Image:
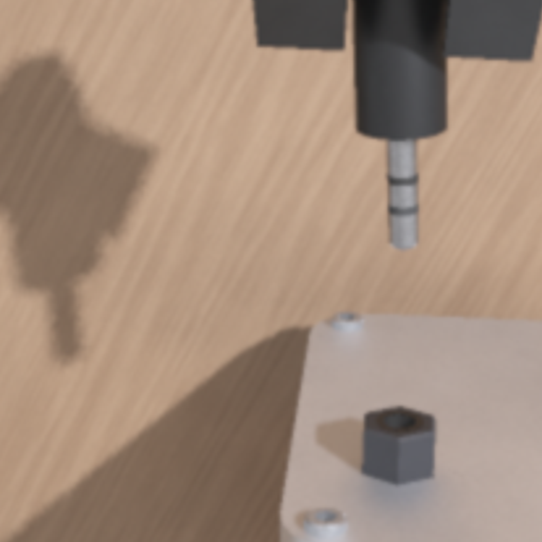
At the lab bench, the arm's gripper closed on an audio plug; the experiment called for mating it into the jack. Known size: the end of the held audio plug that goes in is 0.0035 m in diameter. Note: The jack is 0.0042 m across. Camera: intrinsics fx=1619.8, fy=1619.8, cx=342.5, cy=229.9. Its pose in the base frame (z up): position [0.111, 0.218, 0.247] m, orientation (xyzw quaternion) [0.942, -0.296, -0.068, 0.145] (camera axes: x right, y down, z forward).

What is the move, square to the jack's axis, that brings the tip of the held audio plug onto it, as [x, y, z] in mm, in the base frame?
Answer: [0.4, -0.3, -10.5]
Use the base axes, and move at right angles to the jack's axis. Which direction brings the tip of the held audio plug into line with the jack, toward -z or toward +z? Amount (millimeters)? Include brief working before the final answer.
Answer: Move to the right ≈ 0.4 mm, along [0.80, -0.60, 0.01]
Move away from the viewer ≈ 10.5 mm, along [0.01, 0.00, -1.00]
z: 0.4 × 0.01 + 10.5 × -1.0 = -10.5 mm
=> -z, 10.5 mm
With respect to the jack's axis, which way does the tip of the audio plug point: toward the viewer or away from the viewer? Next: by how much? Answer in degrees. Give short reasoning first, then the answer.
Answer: Tip at (404, 245)
20 mm back along its center line: (400, 74)
If it were straight, that would be at (411, 73)
The difference has a component of 1.4 px toward the viewer
At about 2.02 px/mm, that's 1.4 / 2.02 = 0.7 mm
Its rear end leans asin(0.7 / 20) = 2° that way, so its tip points away from the viewer
=> away, 2°
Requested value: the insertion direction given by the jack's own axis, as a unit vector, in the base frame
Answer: [-0.60, -0.80, 0.00]
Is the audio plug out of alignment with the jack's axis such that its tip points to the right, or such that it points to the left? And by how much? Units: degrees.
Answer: right, 3°
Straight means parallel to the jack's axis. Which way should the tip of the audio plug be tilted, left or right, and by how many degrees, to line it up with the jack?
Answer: Left, 3 degrees
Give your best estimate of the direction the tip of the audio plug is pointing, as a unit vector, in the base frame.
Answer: [-0.55, -0.83, -0.03]
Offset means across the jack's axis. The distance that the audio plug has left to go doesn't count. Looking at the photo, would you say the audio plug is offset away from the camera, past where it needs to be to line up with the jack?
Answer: No
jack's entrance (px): (399, 421)
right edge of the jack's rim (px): (416, 422)
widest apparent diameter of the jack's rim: 34 px
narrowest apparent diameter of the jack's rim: 14 px
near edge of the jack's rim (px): (399, 428)
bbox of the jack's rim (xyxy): [383, 414, 416, 428]
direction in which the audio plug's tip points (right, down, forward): [0.03, 0.94, 0.34]
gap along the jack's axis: 26.7 mm
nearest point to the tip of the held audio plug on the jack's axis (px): (408, 217)
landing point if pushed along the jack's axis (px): (395, 458)
